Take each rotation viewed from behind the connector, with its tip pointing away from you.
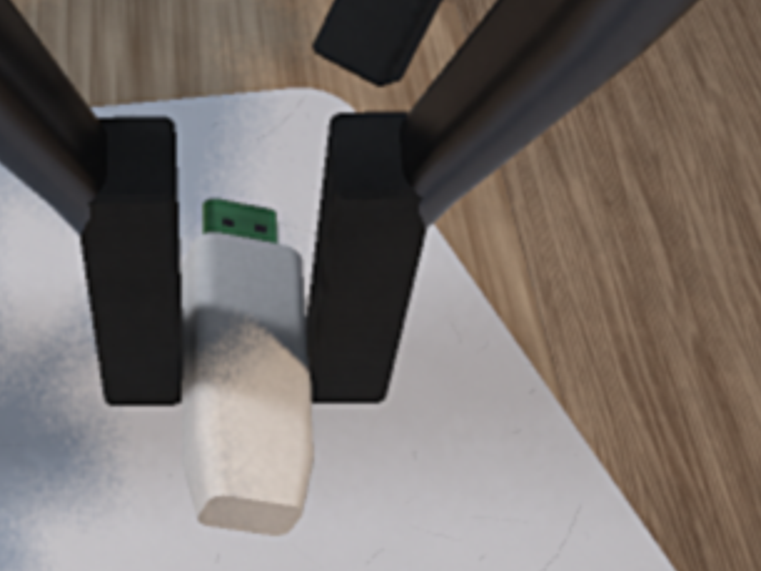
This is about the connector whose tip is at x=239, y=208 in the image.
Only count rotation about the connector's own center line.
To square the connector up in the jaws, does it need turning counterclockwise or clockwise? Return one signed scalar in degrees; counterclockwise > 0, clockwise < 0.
18
